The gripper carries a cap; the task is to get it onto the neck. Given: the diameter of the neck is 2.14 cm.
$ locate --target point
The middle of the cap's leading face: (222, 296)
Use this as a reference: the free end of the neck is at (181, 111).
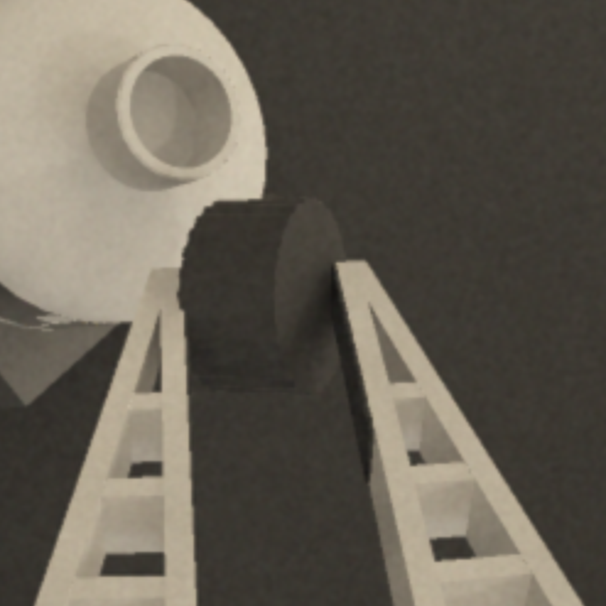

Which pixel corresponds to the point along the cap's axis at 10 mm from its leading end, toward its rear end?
(288, 296)
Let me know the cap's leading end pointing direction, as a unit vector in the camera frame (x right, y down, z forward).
[-0.89, 0.09, 0.44]
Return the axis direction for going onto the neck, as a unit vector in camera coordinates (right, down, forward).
[-0.48, 0.27, 0.83]
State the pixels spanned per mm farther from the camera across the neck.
5.7
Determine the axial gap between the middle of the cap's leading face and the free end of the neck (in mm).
10 mm
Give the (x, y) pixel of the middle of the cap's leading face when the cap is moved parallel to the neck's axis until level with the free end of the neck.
(188, 301)
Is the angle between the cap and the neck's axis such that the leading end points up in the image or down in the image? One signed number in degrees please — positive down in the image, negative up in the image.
-13
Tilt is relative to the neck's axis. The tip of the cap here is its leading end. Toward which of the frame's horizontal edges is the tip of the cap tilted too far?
Toward the top edge
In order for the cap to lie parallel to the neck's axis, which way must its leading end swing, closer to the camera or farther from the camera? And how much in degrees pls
farther, 32°
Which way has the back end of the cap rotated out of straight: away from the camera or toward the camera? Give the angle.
Away from the camera, 32°
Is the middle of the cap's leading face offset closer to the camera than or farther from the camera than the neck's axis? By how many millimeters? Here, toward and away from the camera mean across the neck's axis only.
closer, 8 mm
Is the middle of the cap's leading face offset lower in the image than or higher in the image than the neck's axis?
lower
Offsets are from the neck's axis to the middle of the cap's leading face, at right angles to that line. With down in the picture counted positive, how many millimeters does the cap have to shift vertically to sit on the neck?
-28 mm
